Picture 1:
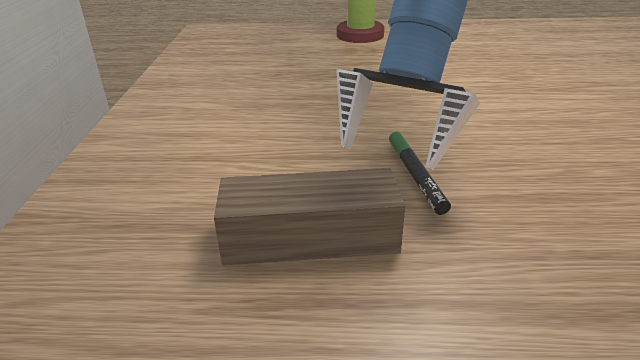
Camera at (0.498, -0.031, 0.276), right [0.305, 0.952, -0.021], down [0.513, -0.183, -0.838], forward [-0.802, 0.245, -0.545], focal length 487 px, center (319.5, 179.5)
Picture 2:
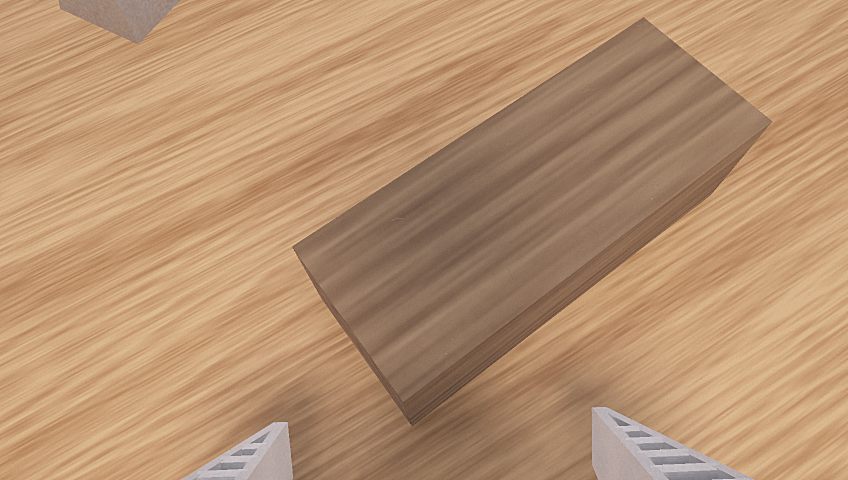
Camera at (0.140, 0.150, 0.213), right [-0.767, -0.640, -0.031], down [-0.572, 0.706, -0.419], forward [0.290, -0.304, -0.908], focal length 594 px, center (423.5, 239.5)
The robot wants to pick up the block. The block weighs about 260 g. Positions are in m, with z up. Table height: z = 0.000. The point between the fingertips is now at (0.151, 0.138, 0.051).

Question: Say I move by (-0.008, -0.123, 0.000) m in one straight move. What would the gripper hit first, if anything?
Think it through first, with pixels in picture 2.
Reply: Path of the gripper's tip: (440, 443) to (705, 146)
Height above the table: 0.051 m to 0.051 m
After 0.034 m, a finger hits the block at (383, 372).
Answer: The block

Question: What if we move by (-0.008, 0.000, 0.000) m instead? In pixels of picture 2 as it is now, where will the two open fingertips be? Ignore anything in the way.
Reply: (312, 471) and (619, 457)
